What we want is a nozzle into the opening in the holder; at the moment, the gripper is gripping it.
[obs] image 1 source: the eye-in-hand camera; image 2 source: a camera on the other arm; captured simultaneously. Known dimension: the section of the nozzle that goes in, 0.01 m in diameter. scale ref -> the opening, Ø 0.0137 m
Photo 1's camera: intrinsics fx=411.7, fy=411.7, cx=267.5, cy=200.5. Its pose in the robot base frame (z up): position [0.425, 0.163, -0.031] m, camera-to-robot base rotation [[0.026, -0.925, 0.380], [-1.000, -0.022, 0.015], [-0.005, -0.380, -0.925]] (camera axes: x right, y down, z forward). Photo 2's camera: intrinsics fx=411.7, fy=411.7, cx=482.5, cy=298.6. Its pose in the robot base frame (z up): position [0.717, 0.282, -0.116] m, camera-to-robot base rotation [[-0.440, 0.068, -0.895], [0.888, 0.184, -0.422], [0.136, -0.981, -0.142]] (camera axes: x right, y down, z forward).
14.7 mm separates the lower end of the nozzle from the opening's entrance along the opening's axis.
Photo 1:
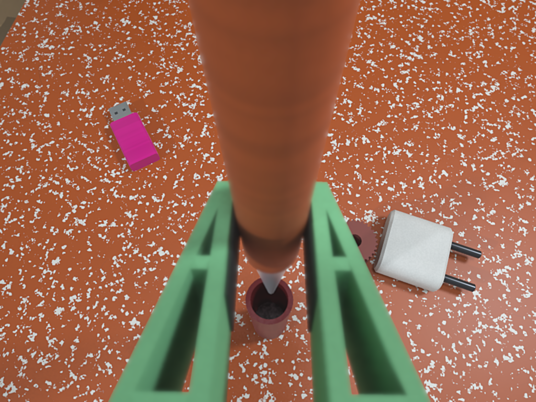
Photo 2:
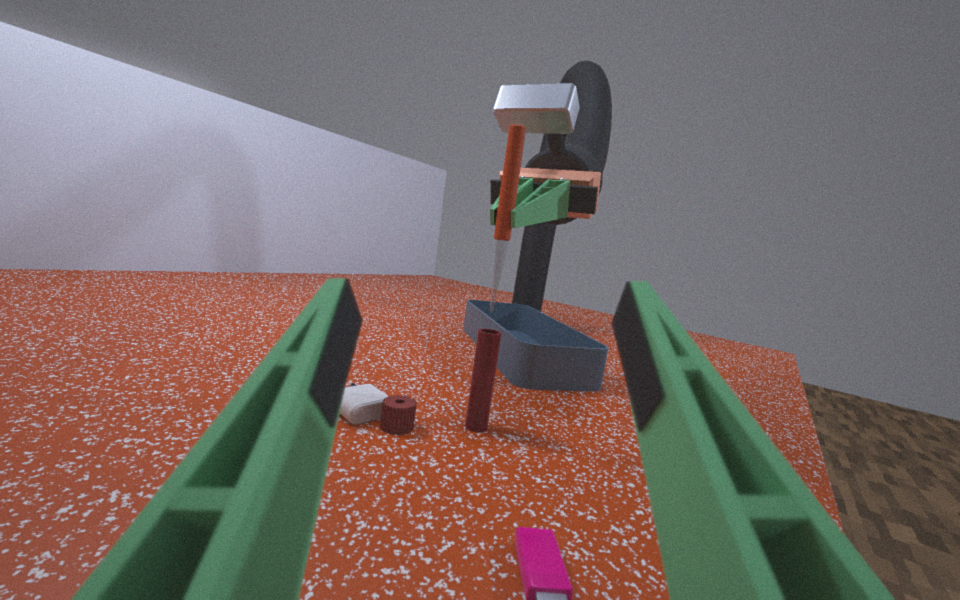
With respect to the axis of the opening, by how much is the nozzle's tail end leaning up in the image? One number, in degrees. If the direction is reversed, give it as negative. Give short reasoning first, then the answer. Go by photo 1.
Tip at (271, 290)
50 mm back along its center line: (271, 248)
If it were straight, that would be at (271, 249)
The difference has a component of 0.2 px up in the image
At about 4.52 px/mm, that's 0.2 / 4.52 = 0.0 mm
Its tail end leans asin(0.0 / 50) = 0° that way
Answer: 0
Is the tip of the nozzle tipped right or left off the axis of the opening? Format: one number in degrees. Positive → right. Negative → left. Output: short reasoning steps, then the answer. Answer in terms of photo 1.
Tip at (271, 290)
50 mm back along its center line: (271, 248)
If it were straight, that would be at (271, 249)
The difference has a component of 0.0 px right
At about 4.67 px/mm, that's 0.0 / 4.67 = 0.0 mm
Its tail end leans asin(0.0 / 50) = 0° that way
Answer: 0
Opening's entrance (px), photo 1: (269, 299)
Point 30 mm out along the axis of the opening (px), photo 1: (269, 283)
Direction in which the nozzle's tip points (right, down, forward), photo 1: [0.01, 0.38, 0.92]
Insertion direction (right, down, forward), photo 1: [0.01, 0.38, 0.92]
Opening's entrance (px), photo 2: (489, 331)
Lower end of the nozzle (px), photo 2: (491, 311)
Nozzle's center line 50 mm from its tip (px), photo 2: (501, 242)
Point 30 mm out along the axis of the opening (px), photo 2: (495, 290)
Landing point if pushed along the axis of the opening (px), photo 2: (488, 331)
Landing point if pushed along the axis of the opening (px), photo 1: (270, 298)
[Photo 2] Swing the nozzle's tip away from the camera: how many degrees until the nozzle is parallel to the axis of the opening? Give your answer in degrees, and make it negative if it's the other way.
0
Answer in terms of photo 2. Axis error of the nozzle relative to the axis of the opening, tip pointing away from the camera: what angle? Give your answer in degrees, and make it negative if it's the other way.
0
